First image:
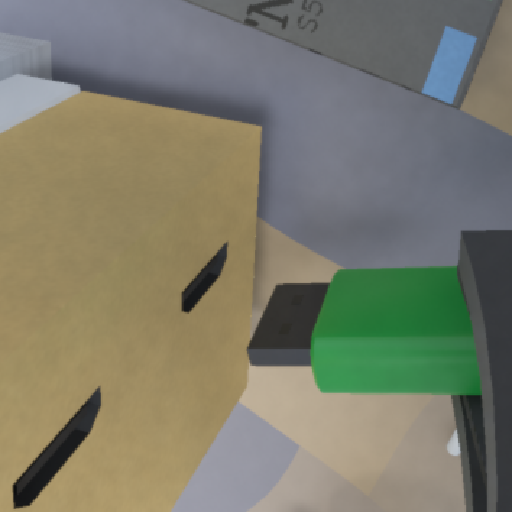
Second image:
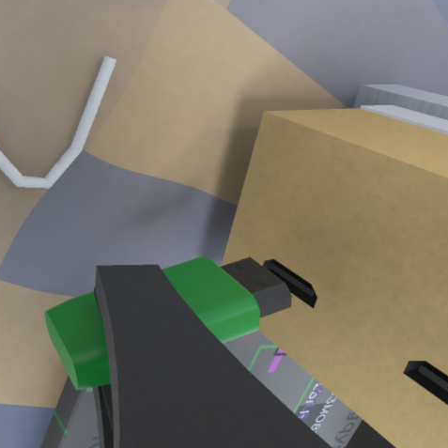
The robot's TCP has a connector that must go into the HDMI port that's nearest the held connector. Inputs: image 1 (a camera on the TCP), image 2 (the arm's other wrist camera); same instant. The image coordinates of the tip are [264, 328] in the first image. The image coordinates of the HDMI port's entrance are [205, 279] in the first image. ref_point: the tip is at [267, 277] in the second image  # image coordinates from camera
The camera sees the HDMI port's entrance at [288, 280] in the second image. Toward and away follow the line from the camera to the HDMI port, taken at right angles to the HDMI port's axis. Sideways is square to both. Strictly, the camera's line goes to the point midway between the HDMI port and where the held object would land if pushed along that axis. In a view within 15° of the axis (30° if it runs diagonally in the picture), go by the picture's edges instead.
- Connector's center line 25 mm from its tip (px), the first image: [448, 326]
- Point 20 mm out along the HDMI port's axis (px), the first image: [341, 314]
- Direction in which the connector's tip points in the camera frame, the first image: [-0.97, 0.09, 0.24]
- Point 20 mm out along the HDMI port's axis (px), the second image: [217, 294]
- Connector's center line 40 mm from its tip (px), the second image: [87, 338]
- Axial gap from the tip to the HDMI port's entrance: 10.0 mm
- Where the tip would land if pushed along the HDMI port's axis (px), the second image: [301, 271]
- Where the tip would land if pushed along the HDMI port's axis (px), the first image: [198, 310]
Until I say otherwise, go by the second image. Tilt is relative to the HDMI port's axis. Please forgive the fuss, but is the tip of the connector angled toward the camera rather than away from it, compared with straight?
Yes
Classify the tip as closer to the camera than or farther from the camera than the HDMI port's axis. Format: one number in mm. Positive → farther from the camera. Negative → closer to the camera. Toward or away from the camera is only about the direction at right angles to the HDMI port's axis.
-4.1
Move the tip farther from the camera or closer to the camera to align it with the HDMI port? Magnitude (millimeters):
Farther, 4.1 mm
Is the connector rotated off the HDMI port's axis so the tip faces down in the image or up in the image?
Up
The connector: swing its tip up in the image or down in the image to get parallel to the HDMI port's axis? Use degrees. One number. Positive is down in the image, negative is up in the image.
6.8
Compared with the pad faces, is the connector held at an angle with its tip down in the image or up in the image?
Up
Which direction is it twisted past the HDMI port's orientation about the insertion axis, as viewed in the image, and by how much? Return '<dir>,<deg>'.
counterclockwise,2.8
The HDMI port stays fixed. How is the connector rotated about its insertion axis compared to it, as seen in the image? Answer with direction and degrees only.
counterclockwise 2.8 degrees
